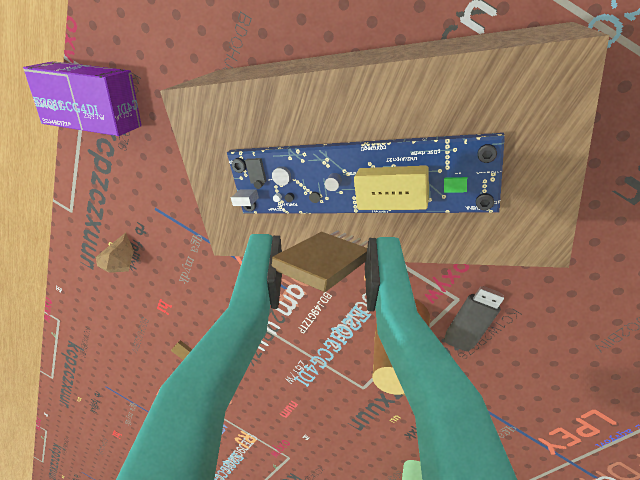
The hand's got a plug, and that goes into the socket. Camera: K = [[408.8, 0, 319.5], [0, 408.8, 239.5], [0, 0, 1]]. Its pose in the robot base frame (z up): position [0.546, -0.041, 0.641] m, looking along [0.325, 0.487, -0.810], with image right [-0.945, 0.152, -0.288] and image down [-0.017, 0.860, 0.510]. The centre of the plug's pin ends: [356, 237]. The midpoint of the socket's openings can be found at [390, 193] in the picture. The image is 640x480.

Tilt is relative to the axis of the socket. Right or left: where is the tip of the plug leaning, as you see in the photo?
right
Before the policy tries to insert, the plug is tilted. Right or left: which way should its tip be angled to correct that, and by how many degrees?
Left, 17 degrees
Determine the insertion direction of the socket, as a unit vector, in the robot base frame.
[0.00, 0.00, -1.00]
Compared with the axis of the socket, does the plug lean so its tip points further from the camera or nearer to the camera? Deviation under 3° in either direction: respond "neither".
Further
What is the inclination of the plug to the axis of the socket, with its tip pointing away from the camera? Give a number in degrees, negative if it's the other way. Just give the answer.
7
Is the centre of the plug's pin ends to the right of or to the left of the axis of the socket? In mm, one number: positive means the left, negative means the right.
5
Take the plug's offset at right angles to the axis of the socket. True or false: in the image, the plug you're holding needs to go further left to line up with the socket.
False
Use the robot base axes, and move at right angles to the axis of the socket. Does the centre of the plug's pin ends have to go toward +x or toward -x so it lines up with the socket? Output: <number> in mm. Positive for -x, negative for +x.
5
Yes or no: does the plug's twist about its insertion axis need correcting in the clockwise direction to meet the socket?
No
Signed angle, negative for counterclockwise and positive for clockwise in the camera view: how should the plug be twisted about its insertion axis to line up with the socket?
-13°
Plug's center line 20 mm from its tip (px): [323, 258]
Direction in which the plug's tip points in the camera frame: [0.52, -0.28, 0.81]
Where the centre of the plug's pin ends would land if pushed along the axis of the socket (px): [376, 189]
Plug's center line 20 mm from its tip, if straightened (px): [340, 275]
